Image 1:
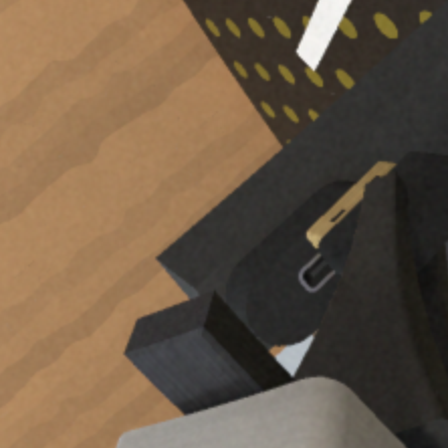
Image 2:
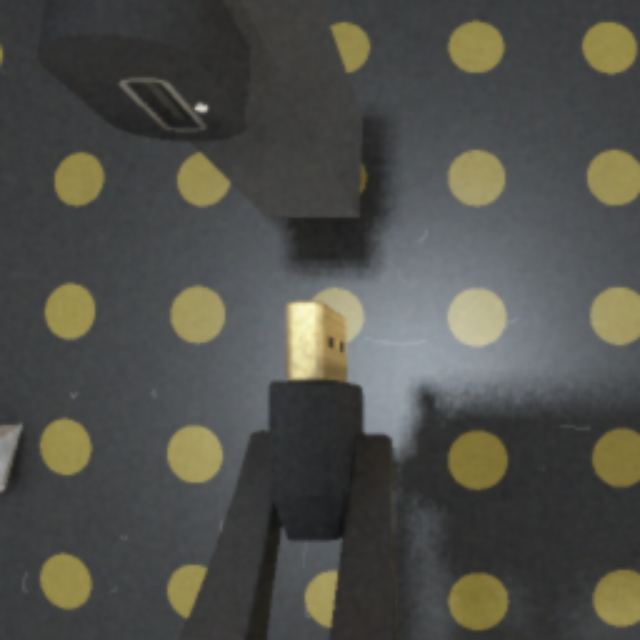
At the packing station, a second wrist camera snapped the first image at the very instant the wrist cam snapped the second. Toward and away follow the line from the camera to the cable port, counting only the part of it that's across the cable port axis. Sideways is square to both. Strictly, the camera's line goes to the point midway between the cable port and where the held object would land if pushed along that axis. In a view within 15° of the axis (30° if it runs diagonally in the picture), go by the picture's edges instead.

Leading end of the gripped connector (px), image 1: x=349, y=204
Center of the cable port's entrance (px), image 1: x=339, y=250
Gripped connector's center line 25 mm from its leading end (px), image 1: x=421, y=223
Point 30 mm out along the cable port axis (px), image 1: x=412, y=280
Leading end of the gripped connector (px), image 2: x=317, y=310
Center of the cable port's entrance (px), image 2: x=165, y=106
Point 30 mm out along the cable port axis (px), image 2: x=151, y=312
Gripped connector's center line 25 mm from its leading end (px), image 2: x=322, y=494
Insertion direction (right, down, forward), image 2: [0.00, -0.97, 0.23]
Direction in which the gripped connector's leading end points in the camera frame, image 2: [-0.04, -0.97, 0.22]
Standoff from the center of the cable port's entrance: 29.3 mm
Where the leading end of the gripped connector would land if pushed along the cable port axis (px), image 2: x=325, y=103
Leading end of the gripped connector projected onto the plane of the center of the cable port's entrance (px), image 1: x=283, y=181
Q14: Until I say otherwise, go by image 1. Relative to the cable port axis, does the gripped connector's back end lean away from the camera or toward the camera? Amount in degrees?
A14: Toward, 2 degrees
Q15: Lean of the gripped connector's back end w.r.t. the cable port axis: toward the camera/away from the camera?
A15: Toward
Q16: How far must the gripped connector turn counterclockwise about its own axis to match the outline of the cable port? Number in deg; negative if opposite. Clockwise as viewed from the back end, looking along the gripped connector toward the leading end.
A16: -1
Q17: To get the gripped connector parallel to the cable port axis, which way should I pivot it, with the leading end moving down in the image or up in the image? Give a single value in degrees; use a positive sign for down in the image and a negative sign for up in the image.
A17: -1
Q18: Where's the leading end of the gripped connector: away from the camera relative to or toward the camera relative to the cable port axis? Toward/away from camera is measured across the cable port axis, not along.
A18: Toward
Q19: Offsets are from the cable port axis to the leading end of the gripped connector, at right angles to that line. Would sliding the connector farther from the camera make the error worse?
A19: No
